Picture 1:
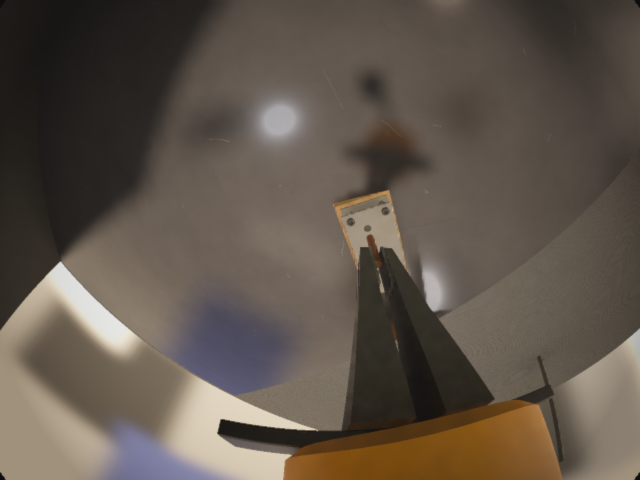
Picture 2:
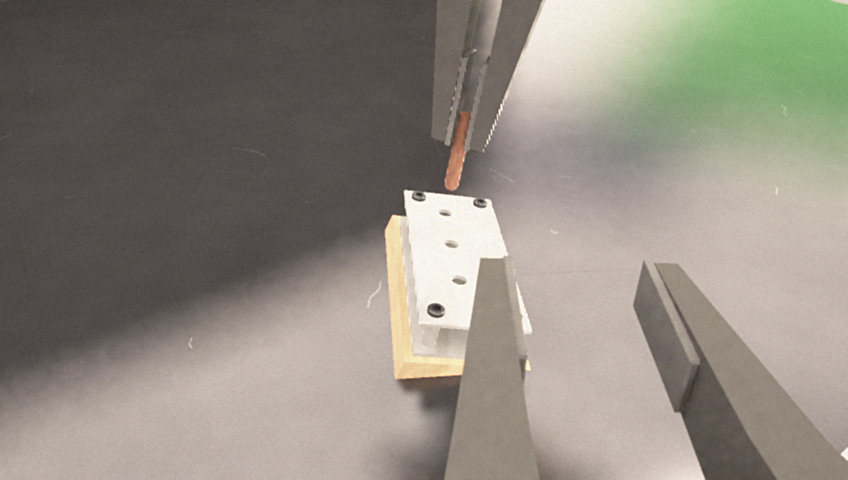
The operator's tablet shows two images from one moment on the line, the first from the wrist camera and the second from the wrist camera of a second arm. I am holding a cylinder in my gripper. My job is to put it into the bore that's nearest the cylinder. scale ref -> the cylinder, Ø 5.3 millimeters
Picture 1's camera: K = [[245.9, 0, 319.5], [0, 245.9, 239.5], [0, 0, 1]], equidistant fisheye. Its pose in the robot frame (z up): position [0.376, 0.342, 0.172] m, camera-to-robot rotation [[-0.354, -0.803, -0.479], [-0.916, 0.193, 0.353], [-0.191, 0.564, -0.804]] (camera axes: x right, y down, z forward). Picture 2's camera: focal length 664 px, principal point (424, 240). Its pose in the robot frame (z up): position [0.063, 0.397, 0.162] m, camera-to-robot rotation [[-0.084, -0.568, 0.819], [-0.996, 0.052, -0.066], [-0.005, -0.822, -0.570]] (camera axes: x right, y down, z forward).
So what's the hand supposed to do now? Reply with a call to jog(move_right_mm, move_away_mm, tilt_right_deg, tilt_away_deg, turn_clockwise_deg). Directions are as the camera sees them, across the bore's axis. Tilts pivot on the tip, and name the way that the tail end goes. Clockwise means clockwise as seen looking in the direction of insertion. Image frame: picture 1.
jog(0.1, 0.0, 0, -1, 0)
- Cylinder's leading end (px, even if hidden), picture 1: (369, 236)
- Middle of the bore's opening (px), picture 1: (367, 228)
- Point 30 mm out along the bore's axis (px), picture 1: (374, 251)
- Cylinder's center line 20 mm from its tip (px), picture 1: (374, 252)
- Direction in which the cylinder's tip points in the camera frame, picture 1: [0.03, -0.53, 0.85]
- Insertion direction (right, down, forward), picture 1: [0.03, -0.52, 0.85]
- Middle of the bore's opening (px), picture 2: (445, 212)
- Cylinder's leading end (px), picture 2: (450, 189)
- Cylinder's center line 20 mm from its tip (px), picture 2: (460, 143)
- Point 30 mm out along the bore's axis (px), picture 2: (460, 145)
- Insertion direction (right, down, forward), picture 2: [-0.17, 0.82, 0.55]
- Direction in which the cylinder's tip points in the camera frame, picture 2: [-0.17, 0.81, 0.56]
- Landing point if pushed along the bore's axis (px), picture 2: (444, 212)
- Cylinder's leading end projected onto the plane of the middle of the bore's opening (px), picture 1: (367, 228)
